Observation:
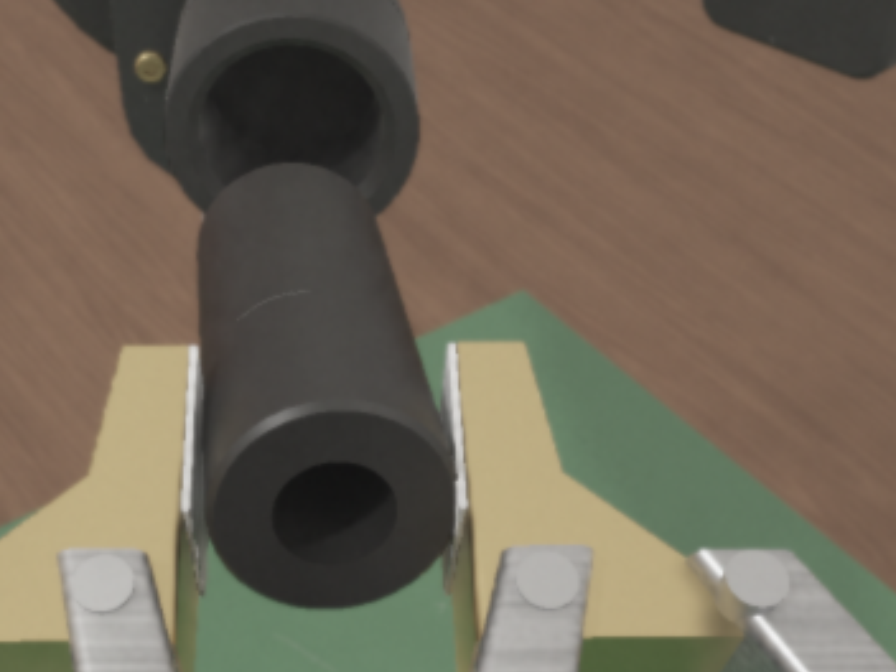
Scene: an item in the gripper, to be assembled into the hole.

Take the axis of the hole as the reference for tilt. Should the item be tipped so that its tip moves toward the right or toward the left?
Its tip should move toward the right.
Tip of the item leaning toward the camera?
No
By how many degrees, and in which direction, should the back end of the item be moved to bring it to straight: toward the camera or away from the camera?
9°, away from the camera
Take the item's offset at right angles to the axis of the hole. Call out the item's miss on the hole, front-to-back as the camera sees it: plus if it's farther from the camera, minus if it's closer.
+1.1 mm
